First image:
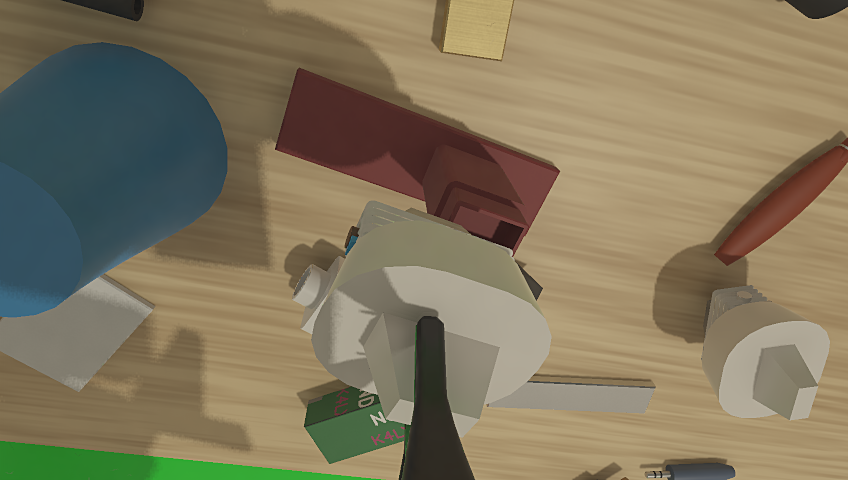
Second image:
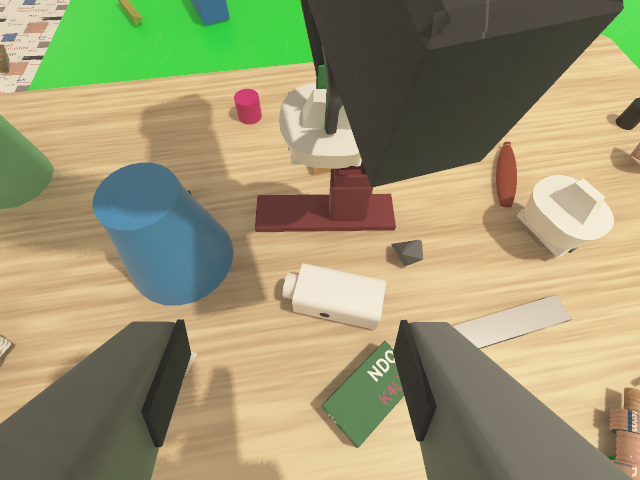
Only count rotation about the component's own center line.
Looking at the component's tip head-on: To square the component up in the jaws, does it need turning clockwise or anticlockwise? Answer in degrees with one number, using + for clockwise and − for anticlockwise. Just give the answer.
16.2
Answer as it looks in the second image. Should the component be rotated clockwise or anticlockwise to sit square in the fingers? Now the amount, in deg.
Anticlockwise, 16.2°
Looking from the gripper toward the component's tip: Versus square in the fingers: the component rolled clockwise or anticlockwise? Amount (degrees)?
Clockwise, 16.2°
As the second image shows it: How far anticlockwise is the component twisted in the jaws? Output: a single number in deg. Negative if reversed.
-16.2
